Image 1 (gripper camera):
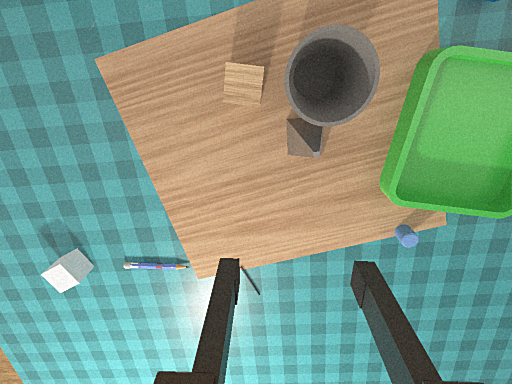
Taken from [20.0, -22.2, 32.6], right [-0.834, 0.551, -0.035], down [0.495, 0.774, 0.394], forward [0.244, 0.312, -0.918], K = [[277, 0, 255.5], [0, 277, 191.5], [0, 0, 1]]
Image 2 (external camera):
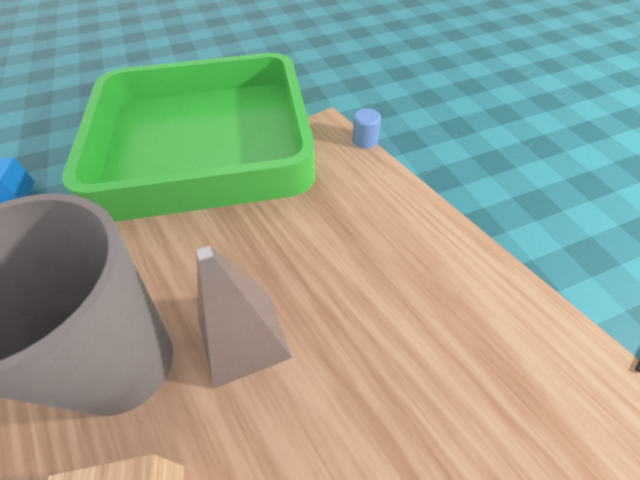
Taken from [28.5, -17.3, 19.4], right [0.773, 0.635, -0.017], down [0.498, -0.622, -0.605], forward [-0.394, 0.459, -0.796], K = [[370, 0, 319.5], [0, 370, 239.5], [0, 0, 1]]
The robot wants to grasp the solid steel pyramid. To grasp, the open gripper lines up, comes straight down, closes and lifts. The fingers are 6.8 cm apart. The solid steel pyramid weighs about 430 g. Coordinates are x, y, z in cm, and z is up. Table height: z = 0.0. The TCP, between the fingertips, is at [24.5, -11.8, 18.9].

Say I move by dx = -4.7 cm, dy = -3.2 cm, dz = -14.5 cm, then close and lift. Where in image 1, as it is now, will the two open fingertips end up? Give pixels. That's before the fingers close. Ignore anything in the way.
[272, 135] and [339, 136]

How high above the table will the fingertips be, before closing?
4.4 cm

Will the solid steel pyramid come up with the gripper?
Yes
